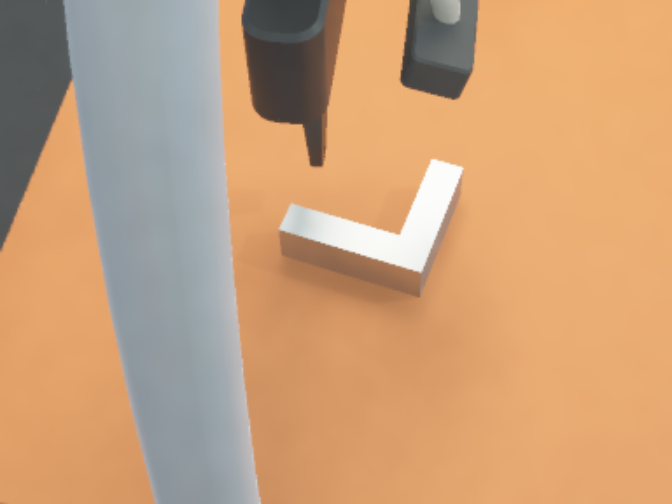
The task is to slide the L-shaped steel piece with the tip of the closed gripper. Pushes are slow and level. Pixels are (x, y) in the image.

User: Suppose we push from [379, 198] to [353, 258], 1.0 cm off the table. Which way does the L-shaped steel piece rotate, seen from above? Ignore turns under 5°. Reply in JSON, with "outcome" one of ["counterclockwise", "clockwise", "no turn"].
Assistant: {"outcome": "counterclockwise"}
